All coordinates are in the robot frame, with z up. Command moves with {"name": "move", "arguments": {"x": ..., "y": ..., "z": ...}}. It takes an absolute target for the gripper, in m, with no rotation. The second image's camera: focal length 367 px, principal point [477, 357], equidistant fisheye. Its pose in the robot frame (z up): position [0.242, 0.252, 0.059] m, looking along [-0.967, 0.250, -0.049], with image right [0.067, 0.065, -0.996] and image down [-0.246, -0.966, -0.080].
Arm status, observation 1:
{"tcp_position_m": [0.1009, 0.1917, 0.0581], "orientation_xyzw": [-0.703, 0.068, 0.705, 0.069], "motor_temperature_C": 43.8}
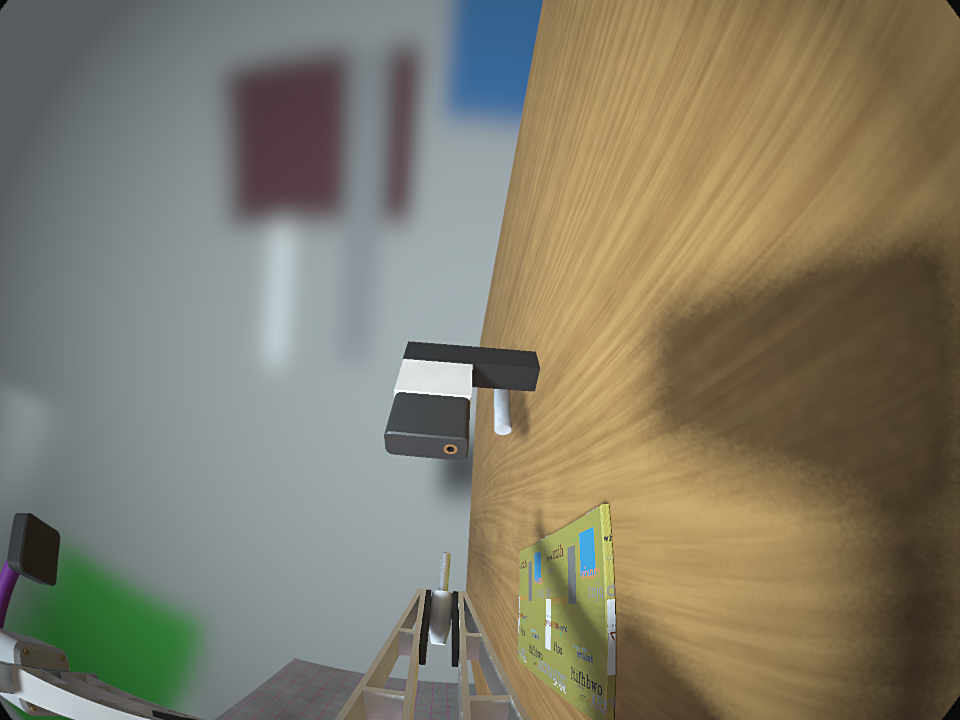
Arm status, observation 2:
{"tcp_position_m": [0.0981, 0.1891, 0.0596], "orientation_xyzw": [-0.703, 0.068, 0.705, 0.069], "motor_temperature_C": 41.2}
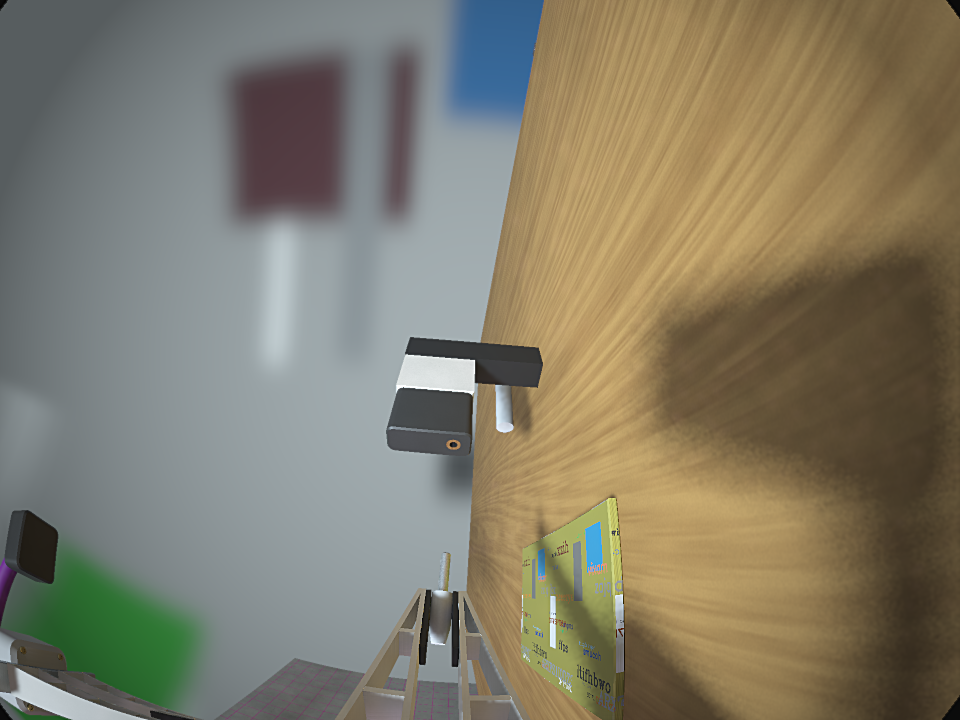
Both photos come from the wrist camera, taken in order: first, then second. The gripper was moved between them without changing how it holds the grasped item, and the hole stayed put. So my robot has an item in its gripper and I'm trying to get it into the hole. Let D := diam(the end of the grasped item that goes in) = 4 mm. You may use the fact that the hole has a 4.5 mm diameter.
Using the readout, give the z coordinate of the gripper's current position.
0.0596 m
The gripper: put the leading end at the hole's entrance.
{"name": "move", "arguments": {"x": 0.0494, "y": 0.2364, "z": 0.0595}}
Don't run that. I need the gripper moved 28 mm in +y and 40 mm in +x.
{"name": "move", "arguments": {"x": 0.1381, "y": 0.2171, "z": 0.0596}}
